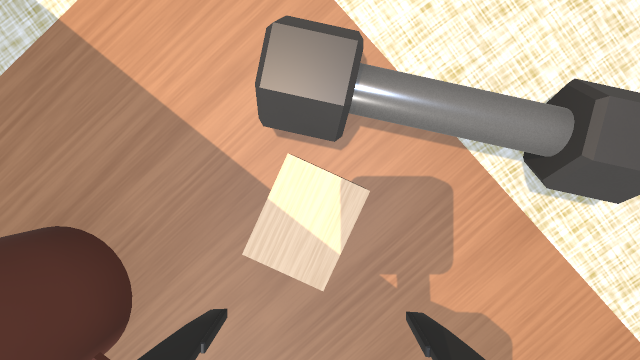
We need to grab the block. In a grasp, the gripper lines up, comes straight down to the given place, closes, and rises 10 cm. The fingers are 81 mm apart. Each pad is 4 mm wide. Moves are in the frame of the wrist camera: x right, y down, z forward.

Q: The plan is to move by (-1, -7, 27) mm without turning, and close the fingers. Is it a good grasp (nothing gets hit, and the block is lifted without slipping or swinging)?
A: No
